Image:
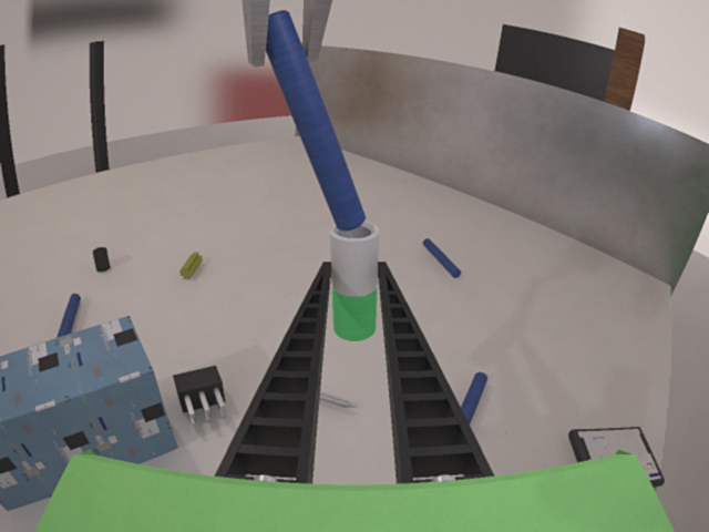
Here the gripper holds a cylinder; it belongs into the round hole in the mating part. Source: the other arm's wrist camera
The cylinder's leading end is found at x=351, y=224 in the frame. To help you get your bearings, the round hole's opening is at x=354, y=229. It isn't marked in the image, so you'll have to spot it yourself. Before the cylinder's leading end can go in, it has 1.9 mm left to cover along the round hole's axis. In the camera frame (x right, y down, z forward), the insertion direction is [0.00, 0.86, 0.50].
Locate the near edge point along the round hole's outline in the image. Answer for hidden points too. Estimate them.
x=354, y=236
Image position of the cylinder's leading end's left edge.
x=339, y=227
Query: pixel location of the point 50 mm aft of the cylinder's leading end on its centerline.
x=310, y=115
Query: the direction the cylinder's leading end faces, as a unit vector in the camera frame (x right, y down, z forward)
[0.32, 0.79, 0.52]
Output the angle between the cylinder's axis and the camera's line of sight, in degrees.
65 deg
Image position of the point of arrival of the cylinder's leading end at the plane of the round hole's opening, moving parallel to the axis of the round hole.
x=352, y=228
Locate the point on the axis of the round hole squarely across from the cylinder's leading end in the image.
x=354, y=225
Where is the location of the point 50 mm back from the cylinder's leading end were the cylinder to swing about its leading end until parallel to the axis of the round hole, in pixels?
x=351, y=107
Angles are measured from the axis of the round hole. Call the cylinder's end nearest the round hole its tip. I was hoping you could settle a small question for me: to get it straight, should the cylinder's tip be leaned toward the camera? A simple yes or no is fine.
Yes
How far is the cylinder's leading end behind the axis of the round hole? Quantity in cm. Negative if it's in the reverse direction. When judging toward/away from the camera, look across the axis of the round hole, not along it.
+0.14
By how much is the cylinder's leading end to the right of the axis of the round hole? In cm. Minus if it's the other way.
-0.10
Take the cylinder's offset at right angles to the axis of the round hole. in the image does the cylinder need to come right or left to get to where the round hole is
right
